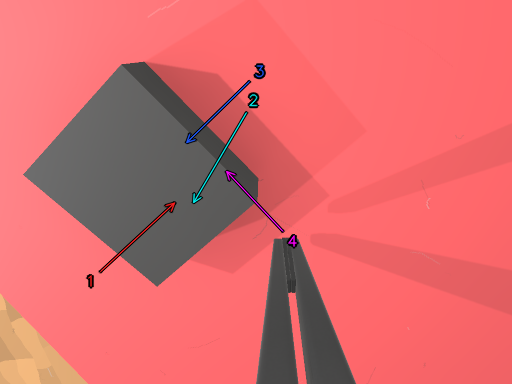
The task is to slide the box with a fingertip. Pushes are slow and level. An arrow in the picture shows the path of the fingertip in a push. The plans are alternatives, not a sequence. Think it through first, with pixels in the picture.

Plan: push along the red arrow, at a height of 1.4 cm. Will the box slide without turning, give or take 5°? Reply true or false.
Center of mass: (150, 176)
Path: (100, 271) to (174, 203)
Looking along the push, its line passes 1.6 cm right of the center of mass.
Pushing on the right turns it counterclockwise.
Answer: false

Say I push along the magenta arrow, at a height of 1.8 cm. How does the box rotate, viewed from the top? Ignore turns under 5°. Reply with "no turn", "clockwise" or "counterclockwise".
Center of mass: (150, 176)
Path: (282, 231) to (226, 171)
Looking along the push, its line passes 2.9 cm right of the center of mass.
Pushing on the right turns it counterclockwise.
Answer: counterclockwise
